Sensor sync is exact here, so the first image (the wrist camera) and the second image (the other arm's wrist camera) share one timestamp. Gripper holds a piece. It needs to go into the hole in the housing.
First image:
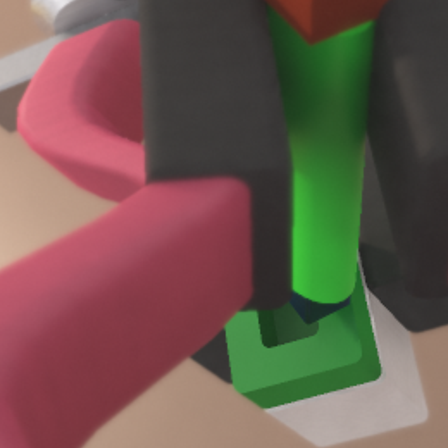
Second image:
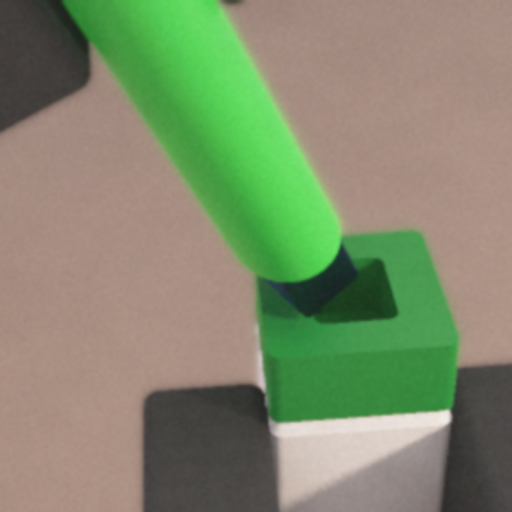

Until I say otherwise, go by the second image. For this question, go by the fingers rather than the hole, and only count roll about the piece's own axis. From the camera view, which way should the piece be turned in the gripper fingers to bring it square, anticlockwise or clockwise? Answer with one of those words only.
clockwise

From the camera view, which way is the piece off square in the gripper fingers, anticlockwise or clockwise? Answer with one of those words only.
anticlockwise

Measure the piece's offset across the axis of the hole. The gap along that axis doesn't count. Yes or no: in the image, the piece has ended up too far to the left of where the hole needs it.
Yes

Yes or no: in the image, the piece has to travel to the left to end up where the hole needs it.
No

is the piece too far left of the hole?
yes

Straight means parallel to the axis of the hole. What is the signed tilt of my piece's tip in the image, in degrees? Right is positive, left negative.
22.1°

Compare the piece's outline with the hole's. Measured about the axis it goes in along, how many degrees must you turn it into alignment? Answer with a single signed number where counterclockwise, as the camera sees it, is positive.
-25.1 degrees

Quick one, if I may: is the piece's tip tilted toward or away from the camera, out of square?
Away

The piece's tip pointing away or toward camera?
away

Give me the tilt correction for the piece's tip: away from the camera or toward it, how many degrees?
Toward the camera, 16.1°
